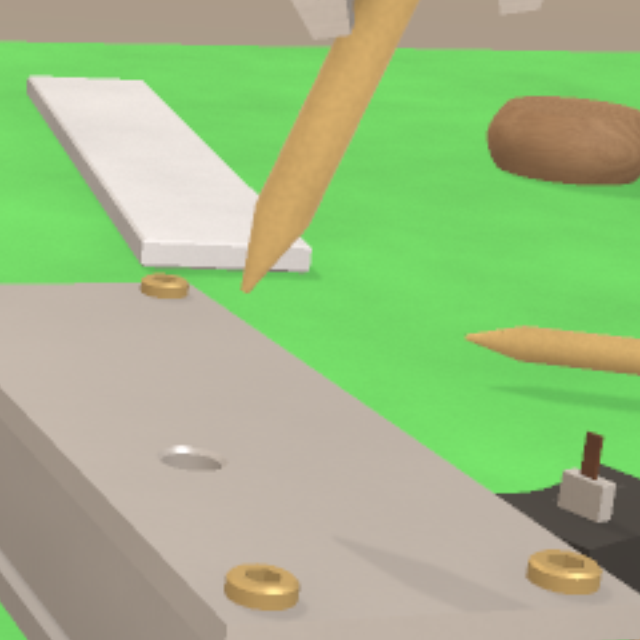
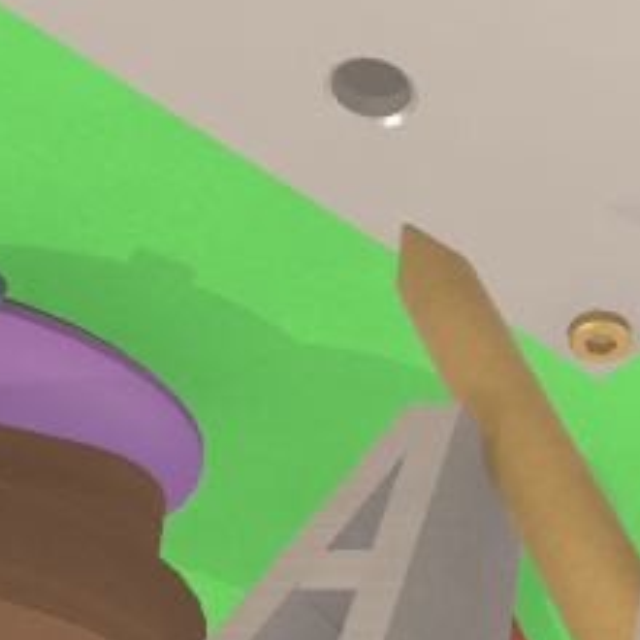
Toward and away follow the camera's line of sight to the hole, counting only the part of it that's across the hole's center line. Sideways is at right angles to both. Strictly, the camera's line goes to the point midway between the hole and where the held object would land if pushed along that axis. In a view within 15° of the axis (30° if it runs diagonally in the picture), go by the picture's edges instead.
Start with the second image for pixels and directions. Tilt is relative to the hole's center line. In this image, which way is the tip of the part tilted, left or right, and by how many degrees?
Left, 14.1 degrees
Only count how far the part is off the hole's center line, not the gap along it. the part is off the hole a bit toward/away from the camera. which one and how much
toward, 1.8 mm
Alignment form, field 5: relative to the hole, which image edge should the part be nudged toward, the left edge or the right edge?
Left edge
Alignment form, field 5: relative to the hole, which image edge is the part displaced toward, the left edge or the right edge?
Right edge
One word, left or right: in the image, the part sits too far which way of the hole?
right
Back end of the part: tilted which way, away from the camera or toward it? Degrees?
Toward the camera, 15.6°
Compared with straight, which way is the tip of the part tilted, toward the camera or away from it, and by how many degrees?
Away from the camera, 15.6°
